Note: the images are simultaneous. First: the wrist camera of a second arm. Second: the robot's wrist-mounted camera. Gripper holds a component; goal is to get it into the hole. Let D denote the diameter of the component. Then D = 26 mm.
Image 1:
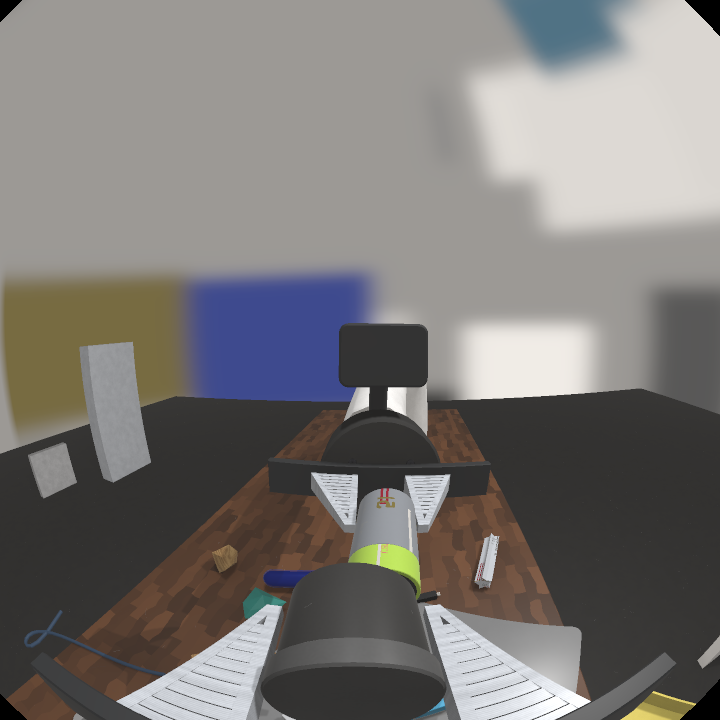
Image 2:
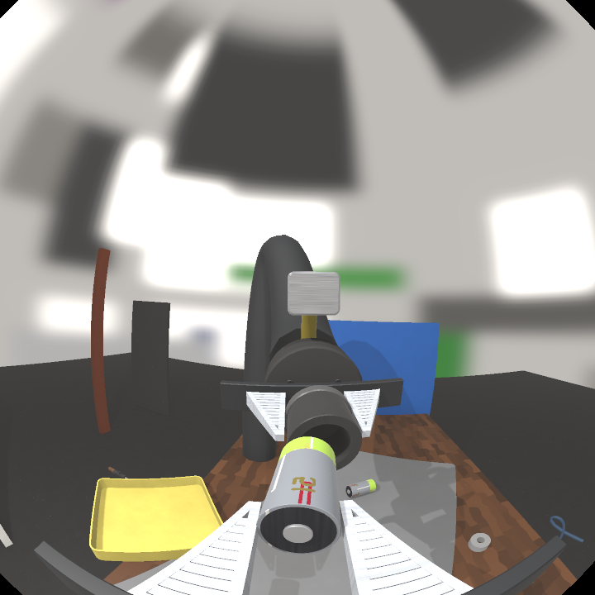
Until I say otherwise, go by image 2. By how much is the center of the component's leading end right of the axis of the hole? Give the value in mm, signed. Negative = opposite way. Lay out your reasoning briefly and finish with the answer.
Tip at (307, 459), hole at (325, 446)
Gap along the axis ≈ 7.8 mm
Pushed straight in, it lands at (306, 450)
Its miss has a component of 19.0 px left
Scale that way ≈ 2.01 px/mm
Offset = 19.0 / 2.01 = 9.5 mm
Answer: -9.5

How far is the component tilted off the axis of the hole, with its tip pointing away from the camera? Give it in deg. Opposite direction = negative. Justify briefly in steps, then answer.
Tip at (307, 459)
50 mm back along its center line: (298, 532)
If it were straight, that would be at (317, 544)
The difference has a component of 12.0 px toward the camera
At about 1.55 px/mm, that's 12.0 / 1.55 = 7.7 mm
Its tail end leans asin(7.7 / 50) = 9° that way, so its tip points away from the camera
Answer: 9

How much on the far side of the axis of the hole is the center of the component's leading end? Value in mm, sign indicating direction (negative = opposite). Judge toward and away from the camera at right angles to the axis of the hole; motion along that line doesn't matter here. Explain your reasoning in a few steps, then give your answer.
Image 2: tip at (307, 459), hole at (325, 446)
Image 1: tip at (381, 593), hole at (353, 605)
Let g be the gap along the axis, d the offset away from image 2's camera, and s the offset to the right in image 2
s ≈ -9.5 mm
In image 2 it looks 4.5 mm out along the axis: 0.59 g + 0.8 d + 0.05 s = 4.5
In image 1 it looks 4.3 mm out along the axis: 0.73 g - 0.67 d + 0.12 s = 4.3
Solving: g = 7.8 mm, d = 0.4 mm
Answer: 0.4

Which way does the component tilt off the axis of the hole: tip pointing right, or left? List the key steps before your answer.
Tip at (307, 459)
50 mm back along its center line: (298, 532)
If it were straight, that would be at (317, 544)
The difference has a component of 16.0 px left
At about 3.24 px/mm, that's 16.0 / 3.24 = 4.9 mm
Its tail end leans asin(4.9 / 50) = 6° that way, so its tip points right
Answer: right
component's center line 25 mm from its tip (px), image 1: (384, 546)
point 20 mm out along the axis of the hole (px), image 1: (353, 567)
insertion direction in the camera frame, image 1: [0.00, 0.00, -1.00]
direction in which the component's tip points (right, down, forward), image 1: [-0.12, 0.14, -0.98]
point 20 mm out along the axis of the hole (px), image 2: (331, 471)
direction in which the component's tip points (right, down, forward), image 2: [0.11, 0.12, 0.99]
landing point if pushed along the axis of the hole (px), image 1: (383, 608)

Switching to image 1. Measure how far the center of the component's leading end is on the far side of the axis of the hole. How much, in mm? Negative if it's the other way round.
2.6

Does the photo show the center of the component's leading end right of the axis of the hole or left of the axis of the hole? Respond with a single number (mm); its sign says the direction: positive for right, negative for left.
9.1

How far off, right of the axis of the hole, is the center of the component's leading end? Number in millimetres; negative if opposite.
9.1
